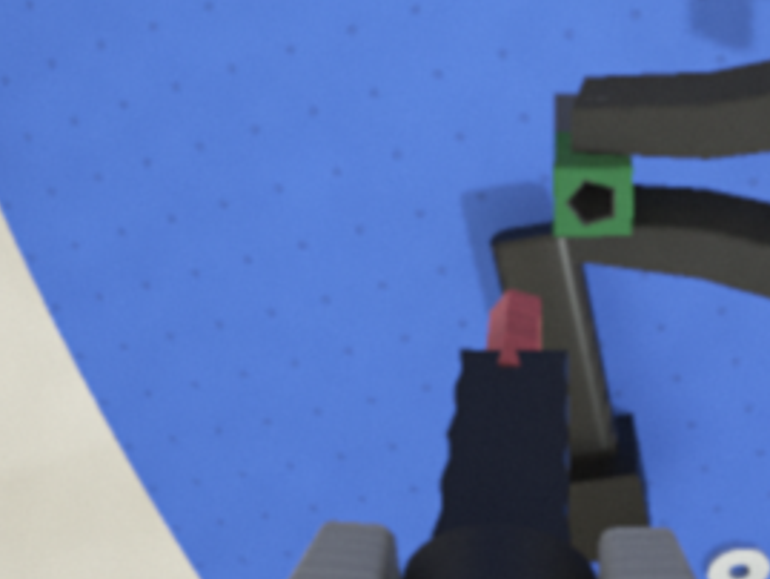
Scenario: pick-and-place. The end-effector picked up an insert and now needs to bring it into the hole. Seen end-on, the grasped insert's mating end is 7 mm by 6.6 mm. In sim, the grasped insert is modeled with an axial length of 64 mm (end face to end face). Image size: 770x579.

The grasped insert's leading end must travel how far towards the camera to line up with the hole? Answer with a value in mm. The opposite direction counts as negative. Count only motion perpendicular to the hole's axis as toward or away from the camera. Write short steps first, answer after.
Tip at (518, 310), hole at (592, 203)
Gap along the axis ≈ 27.7 mm
Pushed straight in, it lands at (524, 215)
Its miss has a component of 12.4 px farther from the camera
Scale that way ≈ 5.78 px/mm
Offset = 12.4 / 5.78 = 2.1 mm
Final answer: 2.1
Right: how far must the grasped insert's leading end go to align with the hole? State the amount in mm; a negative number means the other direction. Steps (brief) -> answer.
Tip at (518, 310), hole at (592, 203)
Gap along the axis ≈ 27.7 mm
Pushed straight in, it lands at (524, 215)
Its miss has a component of 68.3 px left
Scale that way ≈ 6.47 px/mm
Offset = 68.3 / 6.47 = 10.6 mm
Final answer: 10.6
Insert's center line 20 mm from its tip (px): (512, 403)
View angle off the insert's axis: 32°
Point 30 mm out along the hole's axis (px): (600, 305)
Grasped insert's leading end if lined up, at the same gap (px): (599, 296)
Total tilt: 0°
